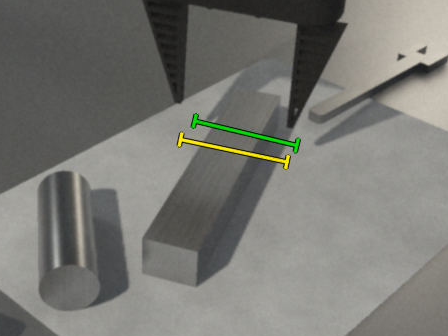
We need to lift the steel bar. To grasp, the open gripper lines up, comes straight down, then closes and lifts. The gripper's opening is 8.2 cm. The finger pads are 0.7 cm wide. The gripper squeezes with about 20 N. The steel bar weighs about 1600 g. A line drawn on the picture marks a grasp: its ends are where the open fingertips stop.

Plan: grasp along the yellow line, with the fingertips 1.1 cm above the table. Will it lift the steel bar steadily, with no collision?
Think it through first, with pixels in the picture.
Open fingertips: (180, 139) and (286, 162)
Way in: clear.
The fingers overlap it by 1.8 cm from their tips.
Width at the pads: 3.5 cm
Once gripped, the pads press on it head-on.
Weight: about 1600 g
Center of mass: (218, 175), 4.0 cm horizontally from the middle of where it's gripped
That's more twist than the pads can resist.
Answer: No.
